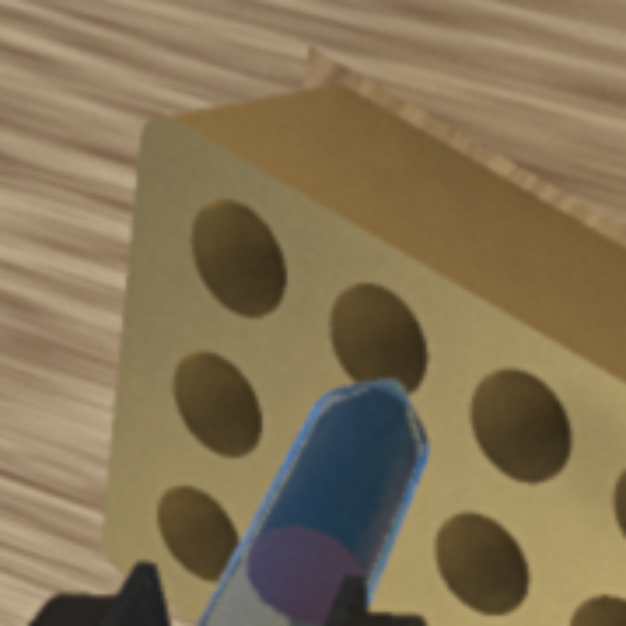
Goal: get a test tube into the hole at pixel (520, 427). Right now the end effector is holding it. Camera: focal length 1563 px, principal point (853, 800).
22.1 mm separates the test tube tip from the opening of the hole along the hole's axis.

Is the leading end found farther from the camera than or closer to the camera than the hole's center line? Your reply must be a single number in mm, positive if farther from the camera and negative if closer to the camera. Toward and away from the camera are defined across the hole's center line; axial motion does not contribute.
-4

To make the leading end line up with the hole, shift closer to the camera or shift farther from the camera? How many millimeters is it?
Farther, 4 mm

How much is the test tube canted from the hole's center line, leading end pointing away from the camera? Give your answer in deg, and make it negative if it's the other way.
16

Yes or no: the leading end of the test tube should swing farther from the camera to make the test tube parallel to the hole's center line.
No

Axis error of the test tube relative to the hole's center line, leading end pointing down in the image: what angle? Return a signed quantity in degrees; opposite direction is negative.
-19

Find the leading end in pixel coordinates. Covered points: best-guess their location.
(391, 391)

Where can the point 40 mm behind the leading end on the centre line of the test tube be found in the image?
(288, 611)

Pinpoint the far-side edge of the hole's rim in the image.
(479, 446)

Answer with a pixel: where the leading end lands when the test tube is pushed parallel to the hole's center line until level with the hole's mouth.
(508, 339)

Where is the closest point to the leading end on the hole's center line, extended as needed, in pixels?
(408, 487)
